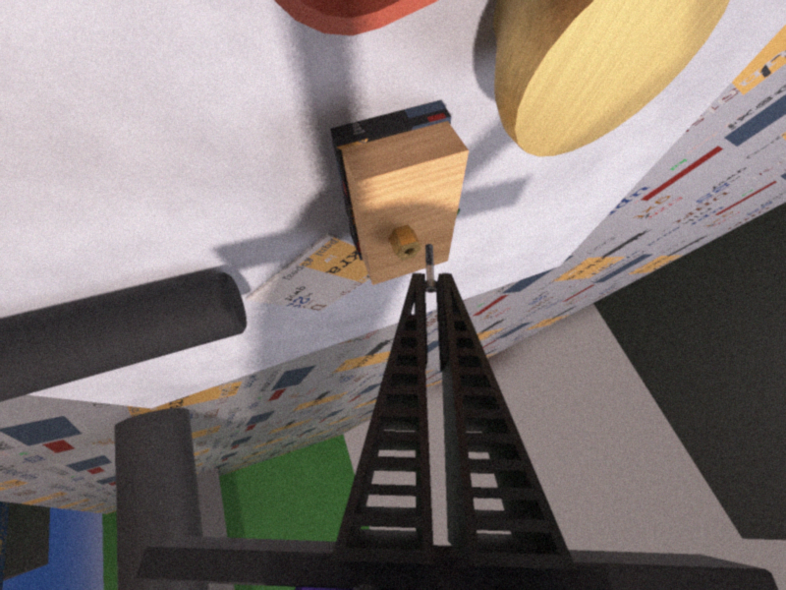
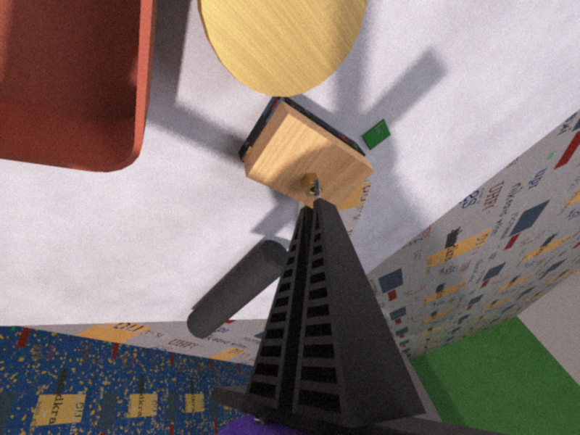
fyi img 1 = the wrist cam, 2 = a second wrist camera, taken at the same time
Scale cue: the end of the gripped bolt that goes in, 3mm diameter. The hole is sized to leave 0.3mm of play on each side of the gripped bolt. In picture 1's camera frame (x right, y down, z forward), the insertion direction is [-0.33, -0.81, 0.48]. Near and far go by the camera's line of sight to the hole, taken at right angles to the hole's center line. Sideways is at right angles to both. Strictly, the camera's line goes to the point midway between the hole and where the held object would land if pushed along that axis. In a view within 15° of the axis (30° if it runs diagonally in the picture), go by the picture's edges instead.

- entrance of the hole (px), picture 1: (409, 251)
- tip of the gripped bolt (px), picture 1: (429, 245)
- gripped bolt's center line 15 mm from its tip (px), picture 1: (430, 280)
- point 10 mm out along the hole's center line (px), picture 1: (419, 272)
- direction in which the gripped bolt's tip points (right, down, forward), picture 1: [0.03, -0.87, 0.49]
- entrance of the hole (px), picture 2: (313, 190)
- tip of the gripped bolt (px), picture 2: (316, 181)
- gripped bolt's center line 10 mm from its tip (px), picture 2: (317, 197)
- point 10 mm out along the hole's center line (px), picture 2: (318, 202)
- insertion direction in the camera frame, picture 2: [-0.19, -0.68, 0.71]
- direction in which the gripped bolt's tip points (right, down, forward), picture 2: [0.03, -0.87, 0.49]
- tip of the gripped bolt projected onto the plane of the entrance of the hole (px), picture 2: (315, 177)
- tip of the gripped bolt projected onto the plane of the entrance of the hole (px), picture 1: (425, 239)
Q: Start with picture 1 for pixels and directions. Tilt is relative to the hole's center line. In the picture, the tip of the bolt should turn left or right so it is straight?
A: left
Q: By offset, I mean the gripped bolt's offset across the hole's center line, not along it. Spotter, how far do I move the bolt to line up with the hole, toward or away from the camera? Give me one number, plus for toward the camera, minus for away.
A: -2.4 mm
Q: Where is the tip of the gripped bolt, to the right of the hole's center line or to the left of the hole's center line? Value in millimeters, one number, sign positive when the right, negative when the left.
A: 7.6
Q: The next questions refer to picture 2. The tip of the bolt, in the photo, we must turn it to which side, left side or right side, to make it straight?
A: left
